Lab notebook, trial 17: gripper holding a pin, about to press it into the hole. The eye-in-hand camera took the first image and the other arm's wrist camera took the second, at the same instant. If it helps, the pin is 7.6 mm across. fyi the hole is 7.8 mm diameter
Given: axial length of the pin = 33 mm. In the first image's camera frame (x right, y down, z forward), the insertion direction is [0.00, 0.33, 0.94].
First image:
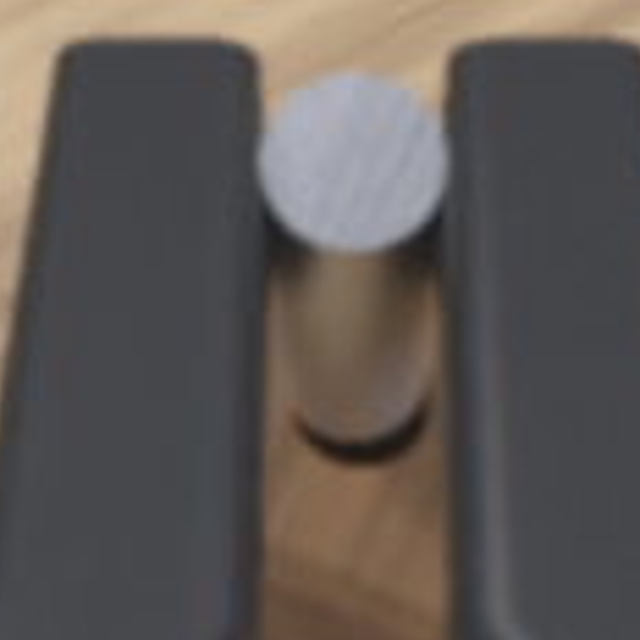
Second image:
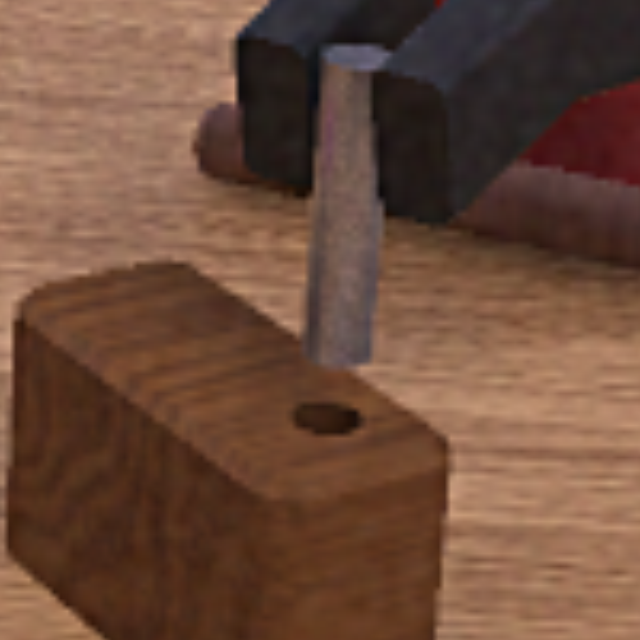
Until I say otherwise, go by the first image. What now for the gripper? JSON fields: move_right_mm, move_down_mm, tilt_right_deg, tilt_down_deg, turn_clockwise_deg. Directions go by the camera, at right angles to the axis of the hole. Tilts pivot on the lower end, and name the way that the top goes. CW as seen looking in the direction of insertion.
{"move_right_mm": 0.5, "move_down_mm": -0.3, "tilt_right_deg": 0, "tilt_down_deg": 0, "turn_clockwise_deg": 0}
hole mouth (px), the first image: (361,398)
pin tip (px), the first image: (353,368)
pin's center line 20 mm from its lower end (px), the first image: (353,254)
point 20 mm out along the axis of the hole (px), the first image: (362,294)
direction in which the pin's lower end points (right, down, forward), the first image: [0.00, 0.33, 0.94]
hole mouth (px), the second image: (326,418)
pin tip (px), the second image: (337,352)
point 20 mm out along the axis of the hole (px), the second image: (339,242)
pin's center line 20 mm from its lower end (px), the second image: (350,174)
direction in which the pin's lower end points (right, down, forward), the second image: [-0.07, 0.96, 0.26]
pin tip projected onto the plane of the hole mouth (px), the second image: (332,418)
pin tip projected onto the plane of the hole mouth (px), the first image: (353,403)
